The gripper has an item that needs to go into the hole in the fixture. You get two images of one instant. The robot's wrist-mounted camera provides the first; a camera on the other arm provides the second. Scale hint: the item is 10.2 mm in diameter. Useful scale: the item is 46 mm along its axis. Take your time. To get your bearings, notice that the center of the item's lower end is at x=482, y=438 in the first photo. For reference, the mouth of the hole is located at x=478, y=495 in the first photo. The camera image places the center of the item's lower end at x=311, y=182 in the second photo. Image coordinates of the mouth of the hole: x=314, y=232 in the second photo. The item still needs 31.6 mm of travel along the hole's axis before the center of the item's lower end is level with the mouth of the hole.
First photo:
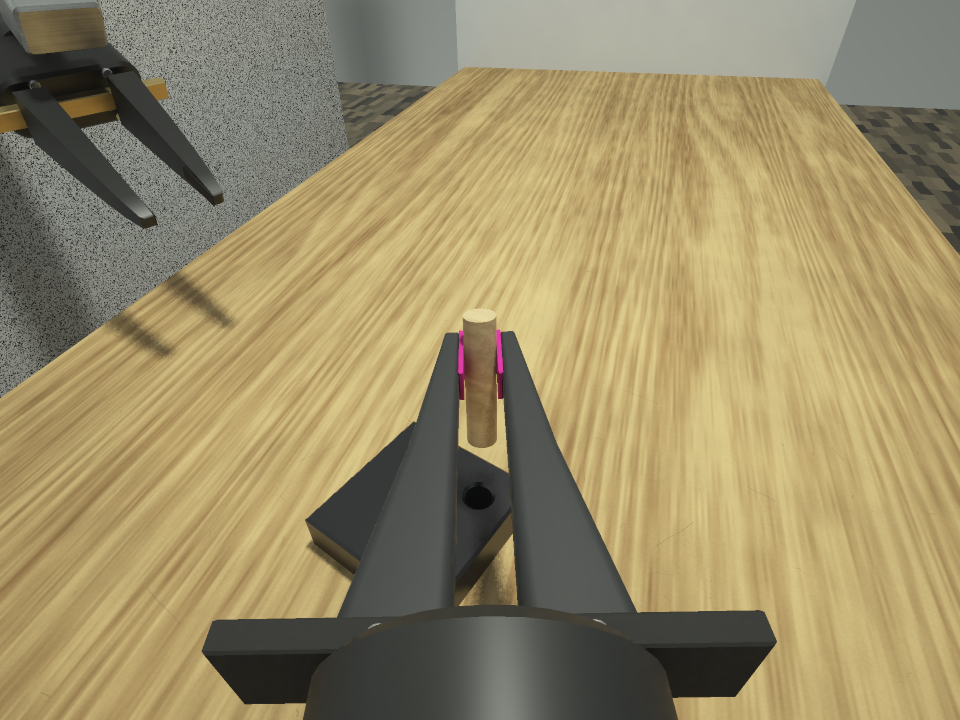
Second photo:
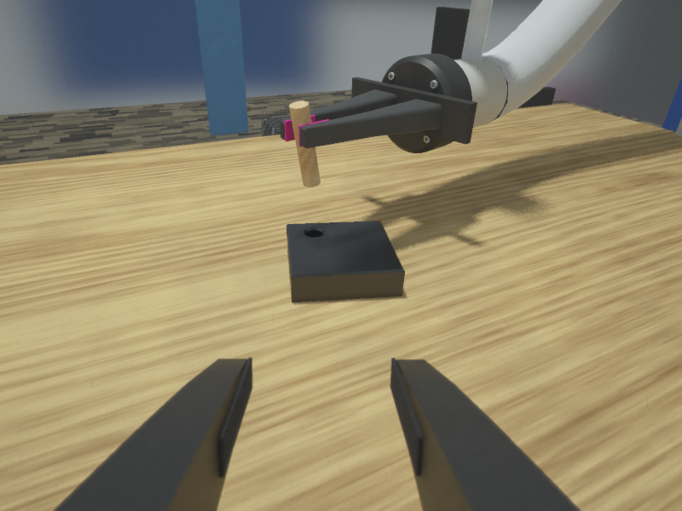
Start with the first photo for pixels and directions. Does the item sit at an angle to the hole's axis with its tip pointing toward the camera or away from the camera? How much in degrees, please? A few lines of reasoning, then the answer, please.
If it were straight, the item would be seen about 42° from end-on
It's seen about 53° from end-on
Its upper end leans 53 - 42 = 11° away from the camera, so its tip points toward the camera
So: toward, 11°
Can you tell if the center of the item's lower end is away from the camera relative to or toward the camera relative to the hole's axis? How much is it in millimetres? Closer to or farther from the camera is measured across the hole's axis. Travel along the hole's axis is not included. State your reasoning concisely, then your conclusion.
The first photo: tip at x=482, y=438, hole at x=478, y=495
The second photo: tip at x=311, y=182, hole at x=314, y=232
Let g be the gap along the axis, d the offset away from the first photo's camera, and s the offset to the right in the first photo
s ≈ 1.9 mm
In the first photo it looks 18.8 mm out along the axis: 0.59 g + 0.81 d - 0.01 s = 18.8
In the second photo it looks 28.5 mm out along the axis: 0.88 g - 0.31 d + 0.35 s = 28.5
Solving: g = 31.7 mm, d = 0.2 mm
So: away, 0.2 mm
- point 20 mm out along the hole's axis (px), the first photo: x=477, y=461
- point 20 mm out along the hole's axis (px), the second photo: x=314, y=202
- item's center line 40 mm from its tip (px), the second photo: x=300, y=115
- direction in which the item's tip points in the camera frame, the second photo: [0.10, 0.78, 0.62]
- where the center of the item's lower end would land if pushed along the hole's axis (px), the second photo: x=311, y=231
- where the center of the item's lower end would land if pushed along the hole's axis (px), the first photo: x=483, y=495
